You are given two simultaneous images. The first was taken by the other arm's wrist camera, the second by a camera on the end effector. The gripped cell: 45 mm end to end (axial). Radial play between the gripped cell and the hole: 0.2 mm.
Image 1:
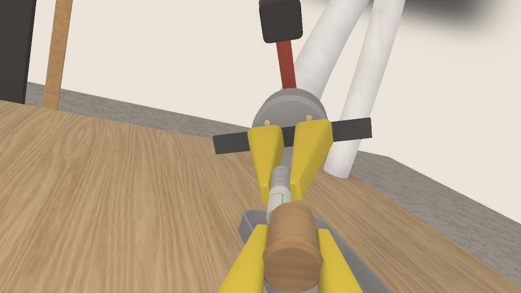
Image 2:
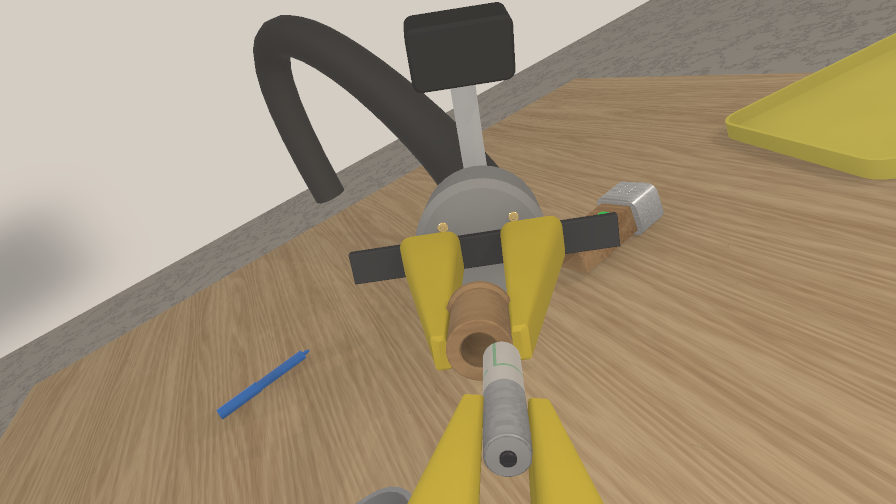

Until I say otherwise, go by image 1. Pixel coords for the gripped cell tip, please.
x=278, y=219
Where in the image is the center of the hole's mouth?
x=292, y=221
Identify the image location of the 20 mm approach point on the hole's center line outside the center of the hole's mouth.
x=292, y=196
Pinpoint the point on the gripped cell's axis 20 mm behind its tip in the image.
x=279, y=195
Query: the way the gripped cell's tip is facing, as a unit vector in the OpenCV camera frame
[-0.09, 0.38, -0.92]
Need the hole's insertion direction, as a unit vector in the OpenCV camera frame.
[-0.09, 0.38, -0.92]
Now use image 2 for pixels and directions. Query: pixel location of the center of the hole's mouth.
x=479, y=351
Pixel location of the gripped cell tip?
x=501, y=357
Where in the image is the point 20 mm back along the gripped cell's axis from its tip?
x=504, y=395
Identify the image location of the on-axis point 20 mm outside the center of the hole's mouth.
x=478, y=387
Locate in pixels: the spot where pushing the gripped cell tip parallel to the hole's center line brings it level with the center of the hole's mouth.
x=501, y=353
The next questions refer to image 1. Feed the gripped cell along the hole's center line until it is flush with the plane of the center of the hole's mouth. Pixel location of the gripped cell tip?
x=277, y=223
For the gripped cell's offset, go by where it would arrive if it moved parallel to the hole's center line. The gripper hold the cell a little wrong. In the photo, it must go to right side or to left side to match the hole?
Right side
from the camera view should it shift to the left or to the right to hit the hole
to the right
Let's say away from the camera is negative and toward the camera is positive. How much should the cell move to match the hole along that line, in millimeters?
+1.4 mm
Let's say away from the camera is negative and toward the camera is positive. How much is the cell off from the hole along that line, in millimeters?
-1.4 mm
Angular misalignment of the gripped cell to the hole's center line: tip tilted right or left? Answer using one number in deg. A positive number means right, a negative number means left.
0
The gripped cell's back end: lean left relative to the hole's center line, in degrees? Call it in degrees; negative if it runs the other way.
0
